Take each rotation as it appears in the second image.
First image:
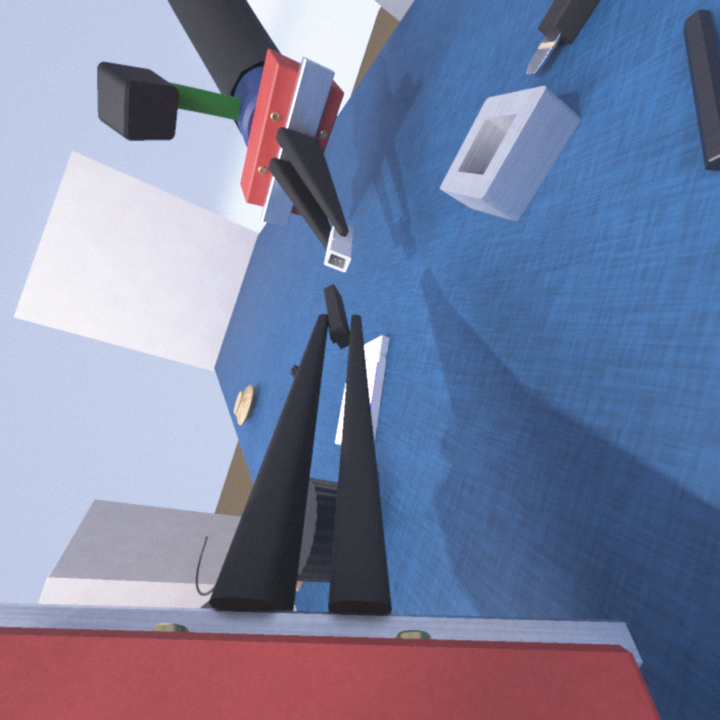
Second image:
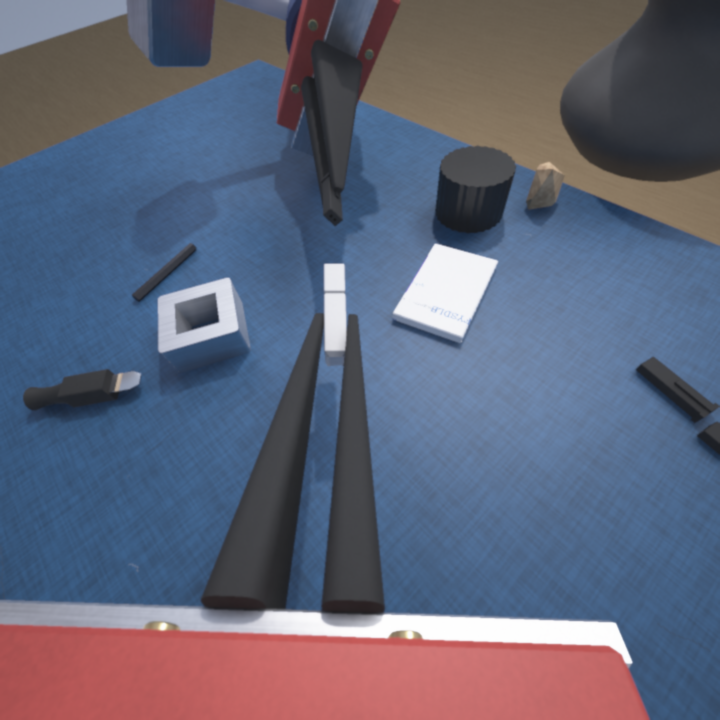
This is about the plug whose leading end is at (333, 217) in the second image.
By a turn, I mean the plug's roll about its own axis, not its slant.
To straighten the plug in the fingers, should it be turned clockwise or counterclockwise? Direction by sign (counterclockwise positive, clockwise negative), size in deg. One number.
25
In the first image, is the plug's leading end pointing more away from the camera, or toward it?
away
